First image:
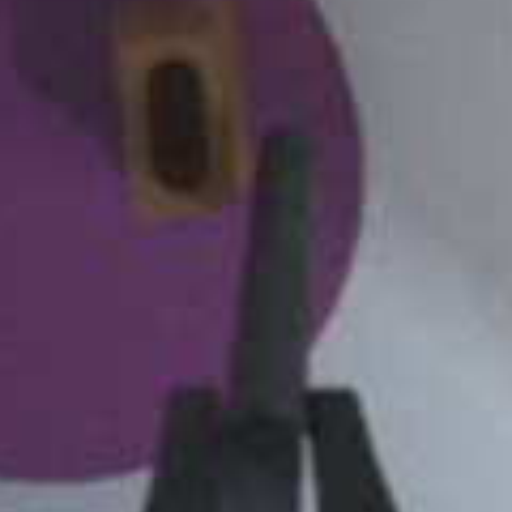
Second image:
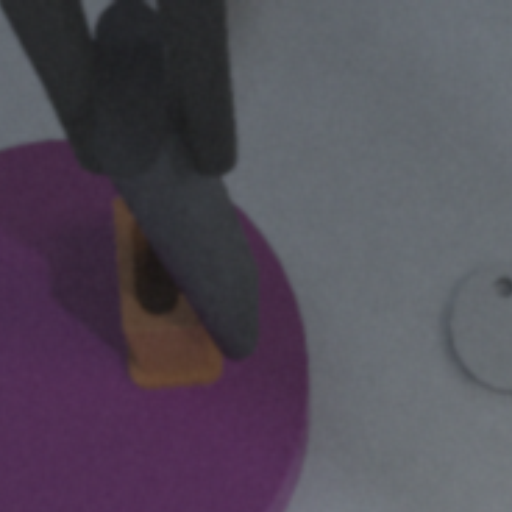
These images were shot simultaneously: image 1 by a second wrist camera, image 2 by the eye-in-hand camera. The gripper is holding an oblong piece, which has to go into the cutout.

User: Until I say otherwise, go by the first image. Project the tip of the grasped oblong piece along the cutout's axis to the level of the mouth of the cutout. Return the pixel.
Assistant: (287, 187)
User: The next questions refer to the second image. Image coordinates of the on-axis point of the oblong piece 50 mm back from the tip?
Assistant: (183, 199)
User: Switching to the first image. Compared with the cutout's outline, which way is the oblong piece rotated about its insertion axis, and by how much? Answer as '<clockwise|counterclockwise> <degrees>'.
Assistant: clockwise 6
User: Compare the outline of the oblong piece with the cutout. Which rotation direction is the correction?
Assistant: Counterclockwise
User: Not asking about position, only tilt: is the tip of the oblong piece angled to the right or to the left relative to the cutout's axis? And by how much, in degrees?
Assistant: right, 3°
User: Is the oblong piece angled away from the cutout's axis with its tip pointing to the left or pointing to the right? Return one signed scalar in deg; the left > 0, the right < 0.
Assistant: -3
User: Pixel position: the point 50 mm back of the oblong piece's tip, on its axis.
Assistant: (272, 354)
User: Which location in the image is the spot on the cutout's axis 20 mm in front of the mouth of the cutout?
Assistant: (173, 158)
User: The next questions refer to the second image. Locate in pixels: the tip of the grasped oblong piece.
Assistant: (237, 307)
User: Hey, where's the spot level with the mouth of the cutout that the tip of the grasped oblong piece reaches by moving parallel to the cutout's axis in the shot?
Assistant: (237, 309)
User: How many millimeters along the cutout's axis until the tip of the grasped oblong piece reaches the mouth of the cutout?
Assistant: 1.1 mm
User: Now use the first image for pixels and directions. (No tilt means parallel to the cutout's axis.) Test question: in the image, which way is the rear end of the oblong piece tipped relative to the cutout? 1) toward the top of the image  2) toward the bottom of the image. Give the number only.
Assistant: 2
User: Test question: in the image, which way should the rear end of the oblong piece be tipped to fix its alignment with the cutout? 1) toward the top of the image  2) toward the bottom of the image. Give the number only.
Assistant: 1
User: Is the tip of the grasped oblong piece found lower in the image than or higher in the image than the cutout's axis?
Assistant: lower
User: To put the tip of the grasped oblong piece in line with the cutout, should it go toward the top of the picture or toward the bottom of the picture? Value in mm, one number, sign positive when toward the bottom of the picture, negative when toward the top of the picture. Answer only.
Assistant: -7.2
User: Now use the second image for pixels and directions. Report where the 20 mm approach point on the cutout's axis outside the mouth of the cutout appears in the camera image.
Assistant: (136, 204)
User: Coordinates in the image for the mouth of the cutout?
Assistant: (155, 261)
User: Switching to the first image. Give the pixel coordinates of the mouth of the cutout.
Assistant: (177, 126)
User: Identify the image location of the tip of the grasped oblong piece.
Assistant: (287, 189)
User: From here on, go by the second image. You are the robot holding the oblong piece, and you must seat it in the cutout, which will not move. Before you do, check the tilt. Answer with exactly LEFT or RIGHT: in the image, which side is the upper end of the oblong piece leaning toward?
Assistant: LEFT
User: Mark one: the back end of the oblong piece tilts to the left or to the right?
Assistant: left
